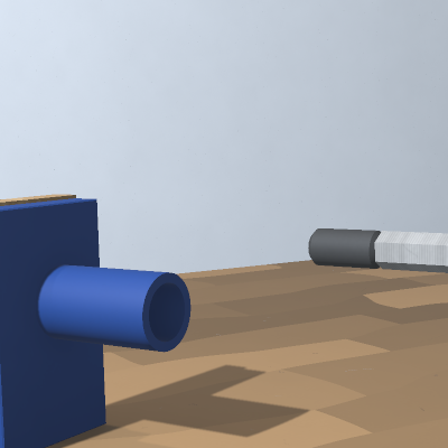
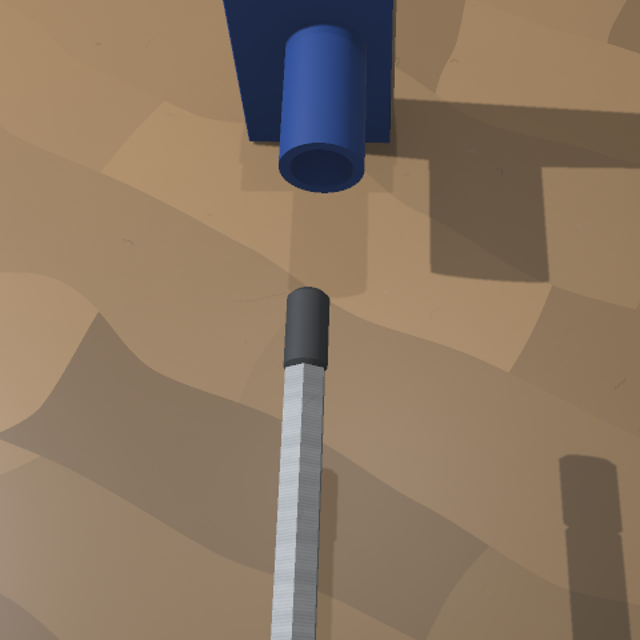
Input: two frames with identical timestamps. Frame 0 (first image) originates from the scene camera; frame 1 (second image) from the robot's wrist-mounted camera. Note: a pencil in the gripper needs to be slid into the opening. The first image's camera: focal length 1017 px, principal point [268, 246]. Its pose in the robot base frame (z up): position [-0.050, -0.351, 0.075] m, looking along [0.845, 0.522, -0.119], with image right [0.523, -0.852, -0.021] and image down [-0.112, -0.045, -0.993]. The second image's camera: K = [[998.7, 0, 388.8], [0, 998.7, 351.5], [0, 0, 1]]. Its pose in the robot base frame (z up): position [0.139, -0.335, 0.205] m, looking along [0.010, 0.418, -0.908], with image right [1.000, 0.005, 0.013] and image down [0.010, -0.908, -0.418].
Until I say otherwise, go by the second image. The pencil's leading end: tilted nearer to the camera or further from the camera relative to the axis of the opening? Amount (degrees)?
0°
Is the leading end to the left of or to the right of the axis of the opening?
left
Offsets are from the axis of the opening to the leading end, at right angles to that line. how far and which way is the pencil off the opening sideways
1.4 mm left
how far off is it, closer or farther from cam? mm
closer, 16.3 mm
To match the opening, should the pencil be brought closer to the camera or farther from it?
Farther
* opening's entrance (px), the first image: [167, 312]
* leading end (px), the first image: [314, 246]
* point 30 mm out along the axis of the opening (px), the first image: [283, 323]
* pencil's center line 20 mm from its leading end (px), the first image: [407, 251]
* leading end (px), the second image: [308, 294]
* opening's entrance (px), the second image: [321, 168]
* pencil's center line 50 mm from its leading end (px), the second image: [296, 583]
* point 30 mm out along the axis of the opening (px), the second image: [316, 298]
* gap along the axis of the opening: 37.7 mm
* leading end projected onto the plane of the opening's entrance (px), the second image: [316, 118]
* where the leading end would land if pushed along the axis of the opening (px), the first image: [164, 238]
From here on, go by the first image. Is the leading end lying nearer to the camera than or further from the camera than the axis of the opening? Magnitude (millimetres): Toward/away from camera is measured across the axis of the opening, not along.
nearer, 3.2 mm
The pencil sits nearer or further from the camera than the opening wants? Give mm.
Nearer, 3.2 mm.
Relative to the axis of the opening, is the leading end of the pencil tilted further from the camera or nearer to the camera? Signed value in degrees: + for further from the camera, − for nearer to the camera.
0
